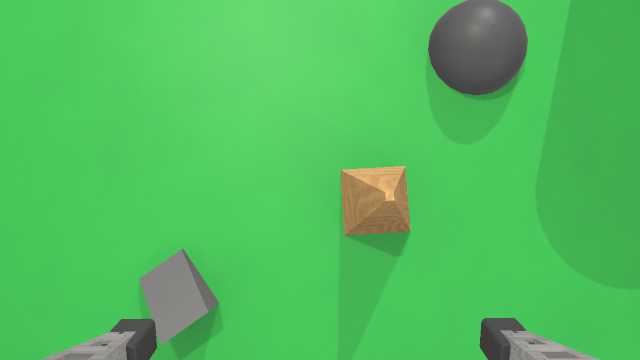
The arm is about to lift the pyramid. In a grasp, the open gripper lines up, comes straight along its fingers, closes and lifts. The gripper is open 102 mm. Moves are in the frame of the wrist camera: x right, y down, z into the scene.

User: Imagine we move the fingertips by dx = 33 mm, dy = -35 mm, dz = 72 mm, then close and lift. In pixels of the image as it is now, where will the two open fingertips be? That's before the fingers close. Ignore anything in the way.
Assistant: (281, 208) and (489, 208)

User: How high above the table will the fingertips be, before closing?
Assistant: 30 mm

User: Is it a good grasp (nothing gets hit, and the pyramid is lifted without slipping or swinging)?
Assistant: Yes.
